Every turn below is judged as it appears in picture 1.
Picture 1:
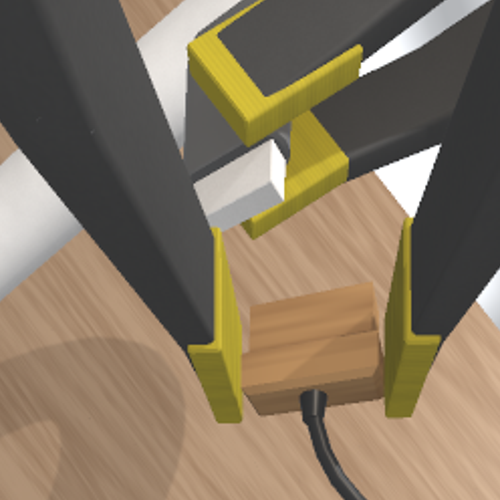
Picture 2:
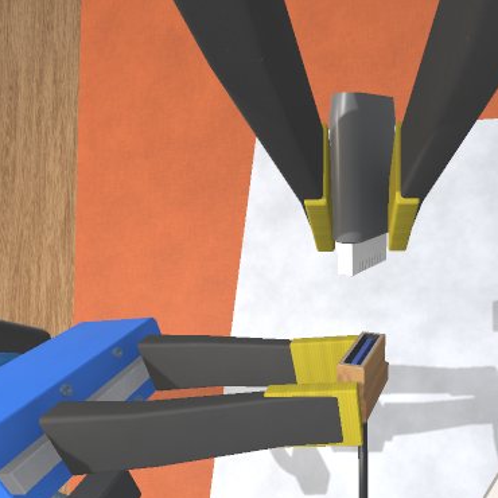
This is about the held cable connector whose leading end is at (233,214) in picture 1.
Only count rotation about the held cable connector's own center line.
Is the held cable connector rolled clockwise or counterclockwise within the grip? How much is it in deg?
31° counterclockwise
